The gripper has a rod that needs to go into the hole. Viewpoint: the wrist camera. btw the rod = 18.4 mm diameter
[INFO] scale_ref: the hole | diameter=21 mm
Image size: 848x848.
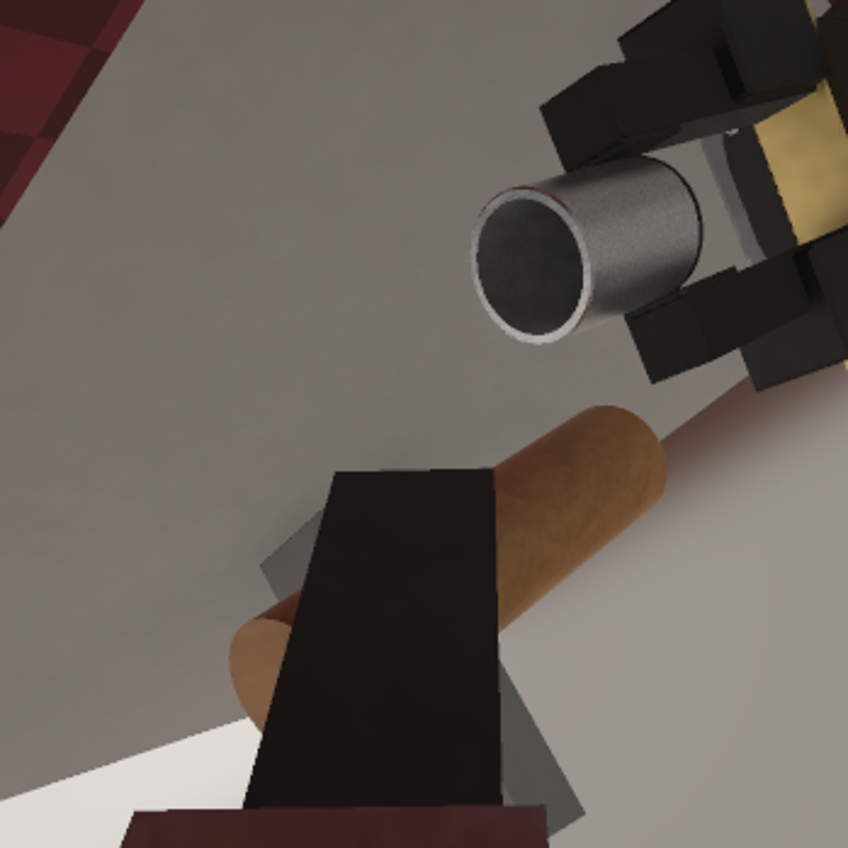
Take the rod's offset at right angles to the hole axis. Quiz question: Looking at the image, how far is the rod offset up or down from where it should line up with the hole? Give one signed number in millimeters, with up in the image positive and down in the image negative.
-32.4 mm

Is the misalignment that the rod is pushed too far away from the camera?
No

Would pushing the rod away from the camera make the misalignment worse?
No

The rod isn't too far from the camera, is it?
No, it isn't.

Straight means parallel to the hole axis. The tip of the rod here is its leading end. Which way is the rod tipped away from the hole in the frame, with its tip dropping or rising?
rising

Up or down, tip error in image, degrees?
Up 3°

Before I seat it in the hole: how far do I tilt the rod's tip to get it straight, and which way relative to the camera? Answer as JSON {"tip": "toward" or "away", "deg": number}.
{"tip": "toward", "deg": 5}

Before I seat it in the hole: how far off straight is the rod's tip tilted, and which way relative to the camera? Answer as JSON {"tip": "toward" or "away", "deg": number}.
{"tip": "away", "deg": 5}
